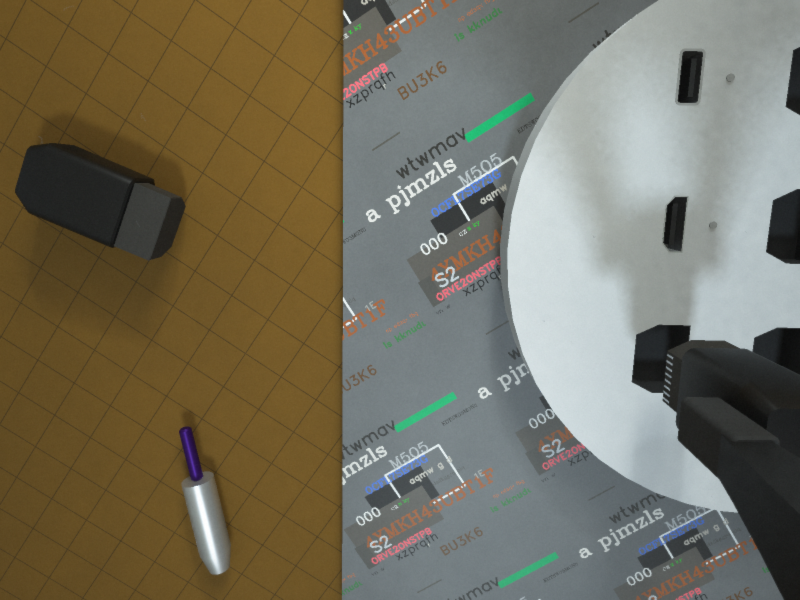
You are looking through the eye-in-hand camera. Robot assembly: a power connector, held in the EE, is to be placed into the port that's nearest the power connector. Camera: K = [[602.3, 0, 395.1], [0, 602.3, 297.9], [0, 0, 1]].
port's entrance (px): [660, 359]
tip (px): [692, 376]
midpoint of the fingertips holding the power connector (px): [760, 420]
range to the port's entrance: 18.7 cm
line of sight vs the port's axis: 27°
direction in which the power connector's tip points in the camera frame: [0.02, -0.19, 0.98]
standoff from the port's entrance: 15.0 mm
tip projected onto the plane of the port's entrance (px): [667, 359]

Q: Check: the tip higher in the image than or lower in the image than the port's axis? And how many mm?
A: 0.0 mm

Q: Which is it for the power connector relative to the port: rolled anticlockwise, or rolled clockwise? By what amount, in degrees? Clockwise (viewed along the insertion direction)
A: anticlockwise, 1°

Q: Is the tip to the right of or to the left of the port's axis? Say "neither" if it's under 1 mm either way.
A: right

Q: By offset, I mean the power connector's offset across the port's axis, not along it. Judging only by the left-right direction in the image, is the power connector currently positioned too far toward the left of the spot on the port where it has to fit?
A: No

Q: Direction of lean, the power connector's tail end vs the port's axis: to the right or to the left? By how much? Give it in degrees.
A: 0°
